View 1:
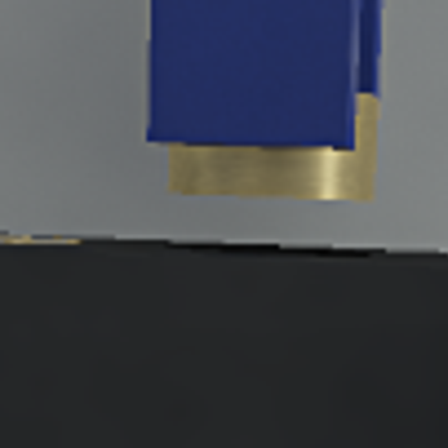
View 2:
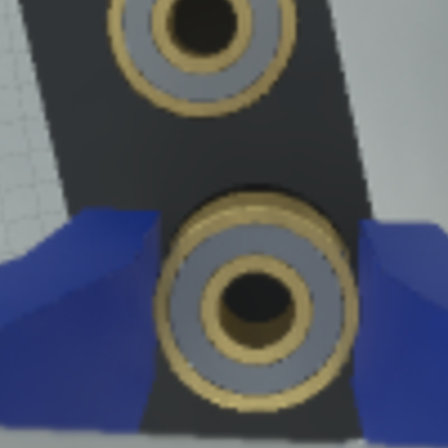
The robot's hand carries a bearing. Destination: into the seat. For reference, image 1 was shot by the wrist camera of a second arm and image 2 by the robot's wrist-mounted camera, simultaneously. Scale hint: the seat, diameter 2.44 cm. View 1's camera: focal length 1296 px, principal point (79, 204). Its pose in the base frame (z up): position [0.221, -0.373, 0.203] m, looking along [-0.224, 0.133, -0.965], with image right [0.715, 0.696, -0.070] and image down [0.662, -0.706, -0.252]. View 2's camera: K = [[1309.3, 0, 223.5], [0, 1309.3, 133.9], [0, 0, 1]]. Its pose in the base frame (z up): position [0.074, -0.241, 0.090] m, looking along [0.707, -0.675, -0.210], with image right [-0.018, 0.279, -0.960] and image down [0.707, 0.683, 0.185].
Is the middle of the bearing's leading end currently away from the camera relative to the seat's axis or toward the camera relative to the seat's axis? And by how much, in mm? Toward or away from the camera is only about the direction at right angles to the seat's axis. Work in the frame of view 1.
0 mm

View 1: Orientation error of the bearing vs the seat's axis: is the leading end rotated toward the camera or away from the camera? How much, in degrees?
0°
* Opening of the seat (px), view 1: (267, 249)
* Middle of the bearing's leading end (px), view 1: (269, 197)
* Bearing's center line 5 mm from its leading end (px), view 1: (271, 154)
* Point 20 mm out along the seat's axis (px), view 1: (274, 79)
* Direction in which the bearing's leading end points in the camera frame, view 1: [-0.04, 1.00, 0.01]
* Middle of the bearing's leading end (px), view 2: (257, 287)
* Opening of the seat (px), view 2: (257, 277)
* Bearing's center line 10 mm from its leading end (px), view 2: (256, 306)
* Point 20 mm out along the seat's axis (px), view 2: (255, 314)
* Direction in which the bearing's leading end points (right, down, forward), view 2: [0.04, -0.10, 0.99]
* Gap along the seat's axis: 6 mm
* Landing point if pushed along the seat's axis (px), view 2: (257, 277)
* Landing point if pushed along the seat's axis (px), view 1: (267, 249)
